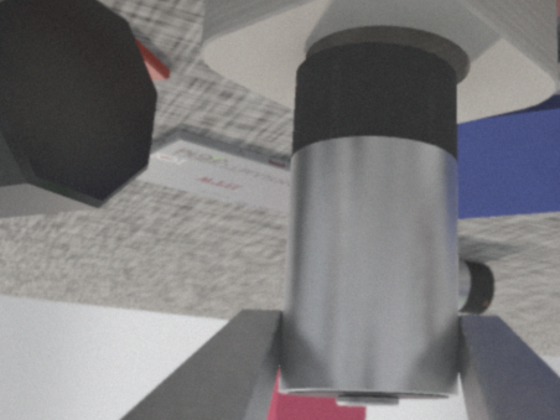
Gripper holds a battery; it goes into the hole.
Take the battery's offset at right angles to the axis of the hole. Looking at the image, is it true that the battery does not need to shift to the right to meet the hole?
No
